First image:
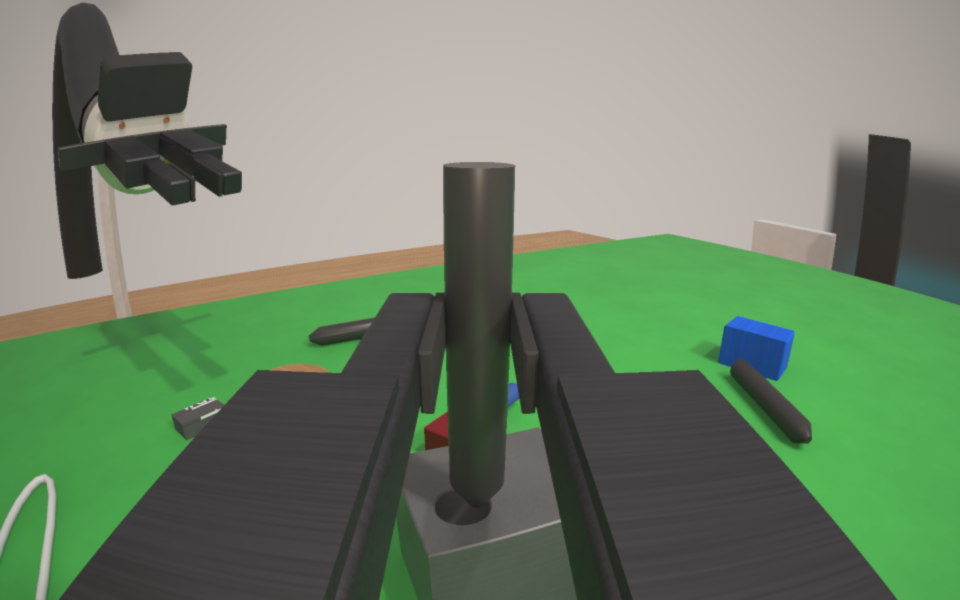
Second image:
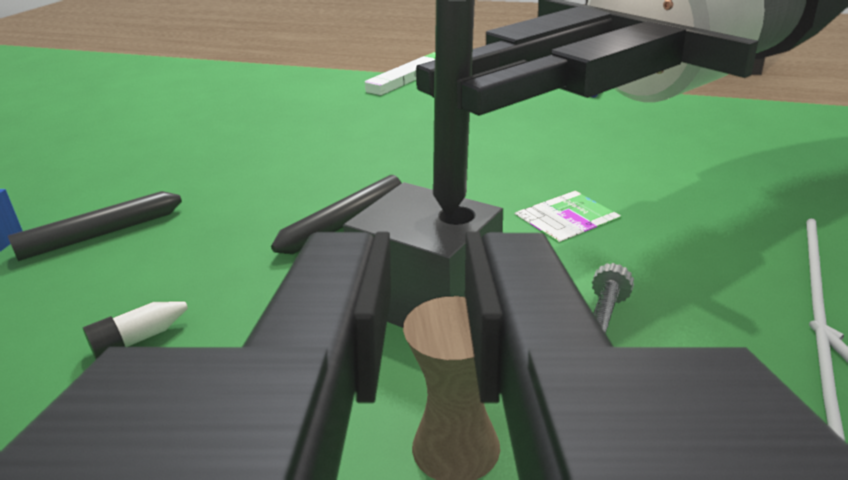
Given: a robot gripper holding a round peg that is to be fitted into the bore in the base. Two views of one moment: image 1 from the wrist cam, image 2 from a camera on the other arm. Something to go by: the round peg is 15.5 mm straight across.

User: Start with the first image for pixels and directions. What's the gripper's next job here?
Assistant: Tilt the round peg's upper end 3.8 degrees away from the camera, pivoting on its lower end. Move the round peg 4.3 mm left and 1.1 mm toward the camera. Then push it straight in.
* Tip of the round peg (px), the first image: (476, 502)
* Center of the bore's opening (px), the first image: (462, 505)
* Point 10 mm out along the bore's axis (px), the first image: (461, 479)
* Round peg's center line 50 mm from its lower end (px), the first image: (477, 353)
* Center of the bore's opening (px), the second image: (456, 215)
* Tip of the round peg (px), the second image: (449, 212)
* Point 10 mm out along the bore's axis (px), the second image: (456, 195)
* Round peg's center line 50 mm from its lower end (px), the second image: (452, 107)
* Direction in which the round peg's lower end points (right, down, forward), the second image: [-0.01, 0.88, 0.48]
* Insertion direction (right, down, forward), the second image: [0.04, 0.85, 0.52]
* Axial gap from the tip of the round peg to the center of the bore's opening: 0.3 mm
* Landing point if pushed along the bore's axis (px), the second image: (449, 212)
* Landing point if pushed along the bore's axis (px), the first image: (476, 502)
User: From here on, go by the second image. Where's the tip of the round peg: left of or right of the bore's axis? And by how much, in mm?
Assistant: Left, 3.5 mm
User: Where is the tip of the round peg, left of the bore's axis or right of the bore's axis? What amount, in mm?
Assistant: Left, 3.5 mm
